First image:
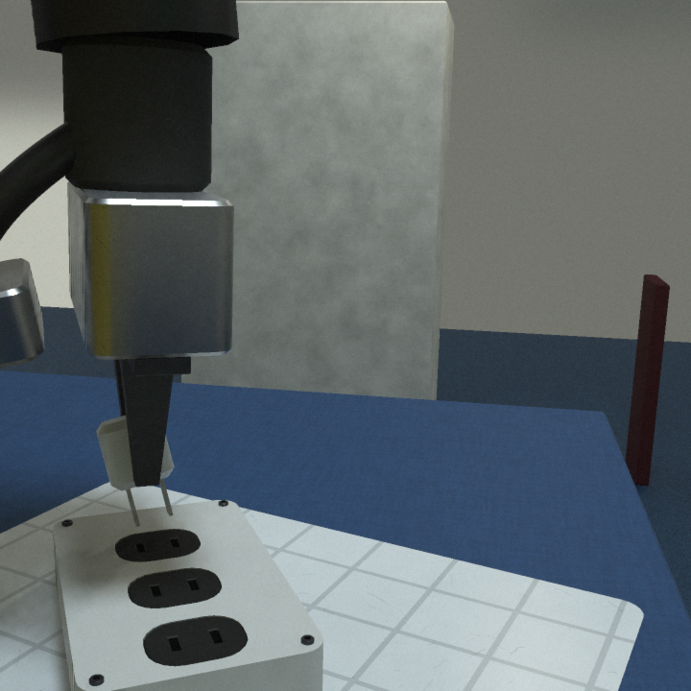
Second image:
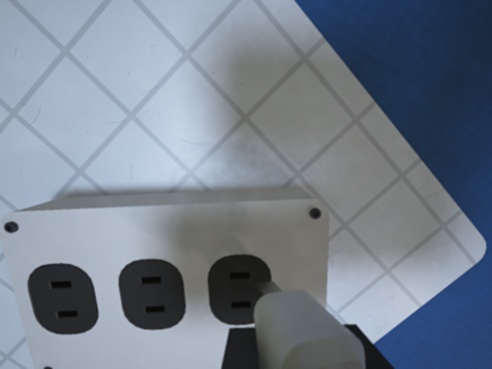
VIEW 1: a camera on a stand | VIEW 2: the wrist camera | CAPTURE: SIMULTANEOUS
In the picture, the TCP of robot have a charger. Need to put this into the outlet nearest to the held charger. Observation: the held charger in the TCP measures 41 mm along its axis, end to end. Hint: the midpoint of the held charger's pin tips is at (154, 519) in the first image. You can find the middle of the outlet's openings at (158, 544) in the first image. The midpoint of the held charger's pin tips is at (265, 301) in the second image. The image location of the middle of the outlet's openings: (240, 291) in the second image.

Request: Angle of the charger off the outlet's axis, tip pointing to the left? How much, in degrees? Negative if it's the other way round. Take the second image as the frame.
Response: 11.8
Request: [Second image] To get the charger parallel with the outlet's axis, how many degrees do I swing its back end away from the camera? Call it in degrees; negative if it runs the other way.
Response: 11.1
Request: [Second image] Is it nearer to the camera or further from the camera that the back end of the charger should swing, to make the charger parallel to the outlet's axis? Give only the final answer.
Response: further
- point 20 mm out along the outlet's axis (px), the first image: (156, 494)
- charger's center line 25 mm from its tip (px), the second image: (296, 351)
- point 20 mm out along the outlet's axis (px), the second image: (240, 335)
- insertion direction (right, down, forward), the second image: [-0.03, -0.18, 0.98]
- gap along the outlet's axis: 6.1 mm
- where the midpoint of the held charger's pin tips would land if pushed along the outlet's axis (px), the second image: (263, 290)
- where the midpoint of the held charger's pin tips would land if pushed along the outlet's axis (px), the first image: (154, 534)
